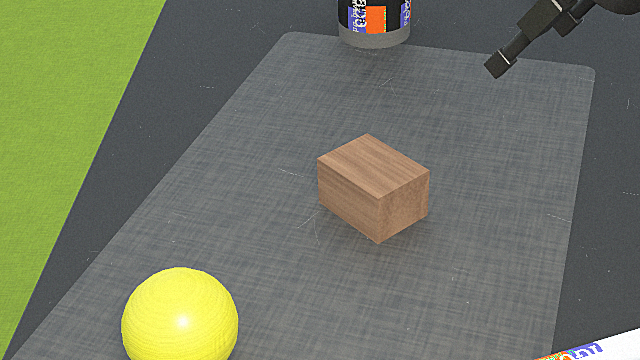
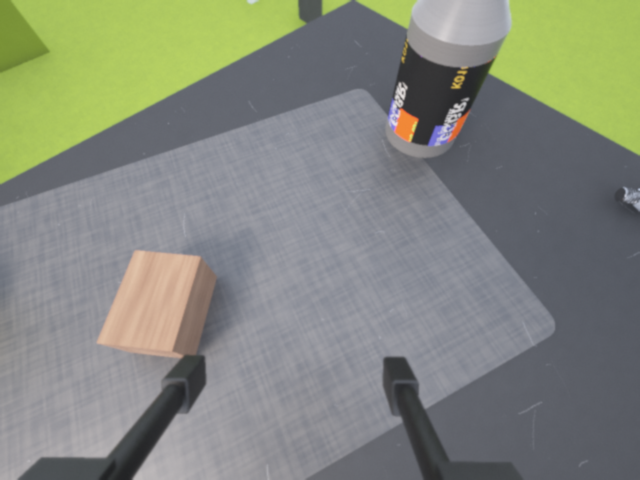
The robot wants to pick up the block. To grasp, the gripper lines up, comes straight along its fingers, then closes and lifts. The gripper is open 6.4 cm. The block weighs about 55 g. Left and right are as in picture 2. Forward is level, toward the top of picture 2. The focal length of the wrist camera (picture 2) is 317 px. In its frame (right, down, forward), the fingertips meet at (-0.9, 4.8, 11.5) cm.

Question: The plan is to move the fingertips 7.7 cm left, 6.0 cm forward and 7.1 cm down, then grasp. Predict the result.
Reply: A finger hits the block on the way in.

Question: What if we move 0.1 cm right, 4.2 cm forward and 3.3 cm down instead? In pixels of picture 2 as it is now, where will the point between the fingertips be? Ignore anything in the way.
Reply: (304, 289)

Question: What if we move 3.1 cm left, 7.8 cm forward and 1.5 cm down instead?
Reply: (242, 211)
